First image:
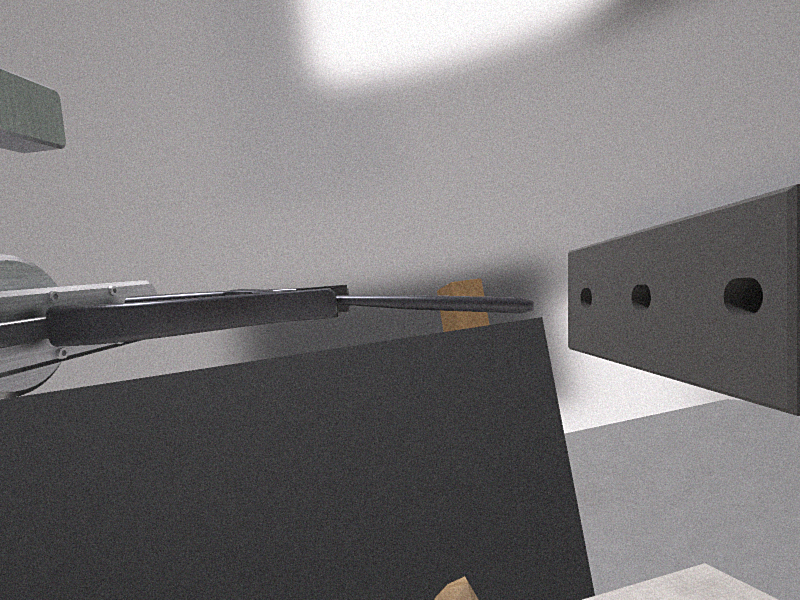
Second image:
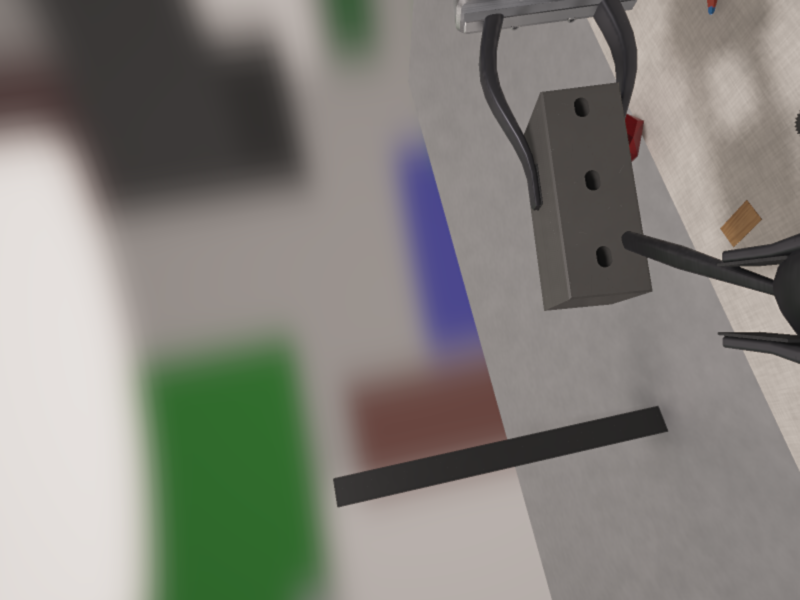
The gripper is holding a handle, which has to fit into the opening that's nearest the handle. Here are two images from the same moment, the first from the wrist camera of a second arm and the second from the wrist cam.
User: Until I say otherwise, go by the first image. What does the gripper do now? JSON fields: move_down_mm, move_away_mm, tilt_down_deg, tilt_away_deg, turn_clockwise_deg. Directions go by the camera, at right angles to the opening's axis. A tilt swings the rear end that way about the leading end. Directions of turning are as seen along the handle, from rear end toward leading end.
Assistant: {"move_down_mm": -2.7, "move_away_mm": 3.1, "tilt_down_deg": 2, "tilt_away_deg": -22, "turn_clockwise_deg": 10}
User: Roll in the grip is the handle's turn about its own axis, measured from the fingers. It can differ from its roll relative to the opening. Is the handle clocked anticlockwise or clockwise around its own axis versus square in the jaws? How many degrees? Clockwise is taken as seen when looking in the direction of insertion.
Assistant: 15° anticlockwise
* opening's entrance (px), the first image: (585,298)
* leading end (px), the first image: (533,305)
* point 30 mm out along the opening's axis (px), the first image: (500,298)
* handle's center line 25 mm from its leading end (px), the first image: (462,303)
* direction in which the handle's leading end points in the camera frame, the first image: [0.93, 0.03, -0.38]
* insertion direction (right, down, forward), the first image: [1.00, 0.00, 0.00]
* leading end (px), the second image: (625,239)
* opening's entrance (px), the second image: (604,256)
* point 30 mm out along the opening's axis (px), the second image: (629,240)
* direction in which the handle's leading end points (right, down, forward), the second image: [0.06, -0.25, 0.97]
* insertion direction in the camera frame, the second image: [0.08, 0.12, 0.99]
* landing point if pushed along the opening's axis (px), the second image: (609,249)
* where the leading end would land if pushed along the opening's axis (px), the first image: (589,305)
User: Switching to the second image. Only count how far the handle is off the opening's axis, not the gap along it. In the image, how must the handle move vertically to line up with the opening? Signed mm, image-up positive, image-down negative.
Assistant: -3.3 mm
